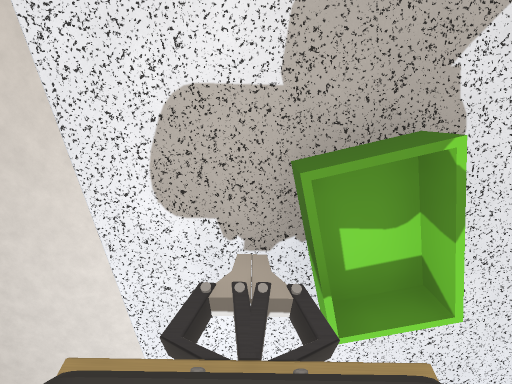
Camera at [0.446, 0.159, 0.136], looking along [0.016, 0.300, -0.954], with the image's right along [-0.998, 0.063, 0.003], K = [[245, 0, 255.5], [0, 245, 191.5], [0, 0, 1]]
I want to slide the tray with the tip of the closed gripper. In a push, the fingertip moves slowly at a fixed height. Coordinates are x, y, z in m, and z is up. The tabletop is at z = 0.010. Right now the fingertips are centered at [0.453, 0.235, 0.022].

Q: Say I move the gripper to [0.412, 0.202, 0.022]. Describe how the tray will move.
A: It slides, and turns clockwise by about 15° (seen from above).
